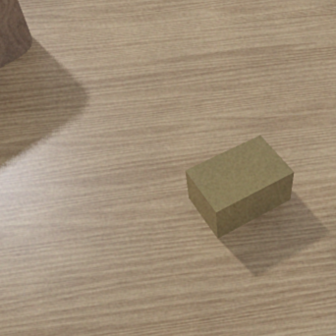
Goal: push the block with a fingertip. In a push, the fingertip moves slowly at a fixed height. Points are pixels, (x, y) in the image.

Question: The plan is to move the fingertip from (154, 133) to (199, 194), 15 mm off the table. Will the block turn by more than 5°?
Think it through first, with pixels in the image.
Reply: In the image, it goes mostly down.
The center of mass is at (239, 185). Projected to the push's height, it's at (239, 179).
The push's line passes left of the center of mass.
Pushing down, left of the center of mass, turns it counterclockwise.
Answer: Yes.
